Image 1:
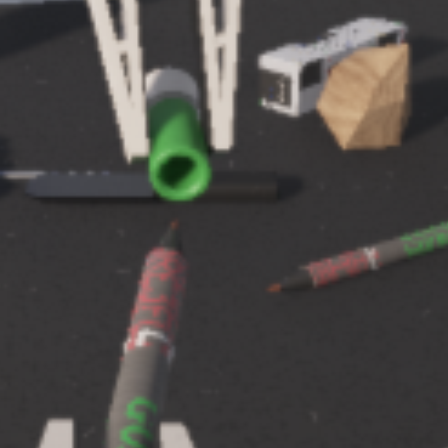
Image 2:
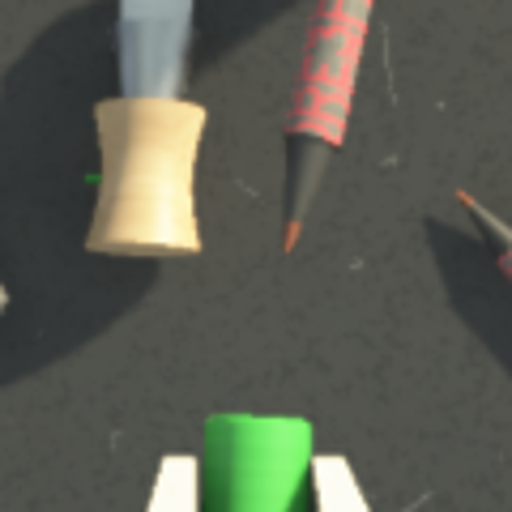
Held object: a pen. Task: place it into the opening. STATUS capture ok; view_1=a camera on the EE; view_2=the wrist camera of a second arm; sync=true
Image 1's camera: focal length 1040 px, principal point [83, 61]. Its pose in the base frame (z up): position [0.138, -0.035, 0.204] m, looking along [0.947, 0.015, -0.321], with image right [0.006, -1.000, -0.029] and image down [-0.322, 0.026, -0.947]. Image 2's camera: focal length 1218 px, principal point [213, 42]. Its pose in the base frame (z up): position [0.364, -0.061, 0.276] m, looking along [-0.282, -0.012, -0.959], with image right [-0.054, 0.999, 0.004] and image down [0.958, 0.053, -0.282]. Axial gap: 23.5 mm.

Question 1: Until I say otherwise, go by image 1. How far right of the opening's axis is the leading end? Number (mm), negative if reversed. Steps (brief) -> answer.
Leading end at [175, 221], opening at [181, 175]
Gap along the axis ≈ 23.5 mm
Pushed straight in, it lands at [168, 170]
Its miss has a component of 12.0 px left
Scale that way ≈ 4.18 px/mm
Offset = 12.0 / 4.18 = 2.9 mm
=> -2.9
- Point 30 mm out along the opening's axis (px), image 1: [192, 242]
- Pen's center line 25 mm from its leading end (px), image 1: [161, 290]
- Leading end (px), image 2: [285, 251]
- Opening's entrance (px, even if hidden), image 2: [257, 419]
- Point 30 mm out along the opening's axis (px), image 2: [265, 208]
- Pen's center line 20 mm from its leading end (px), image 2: [314, 123]
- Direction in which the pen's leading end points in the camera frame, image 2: [-0.24, 0.90, -0.36]
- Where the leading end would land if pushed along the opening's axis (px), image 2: [280, 420]
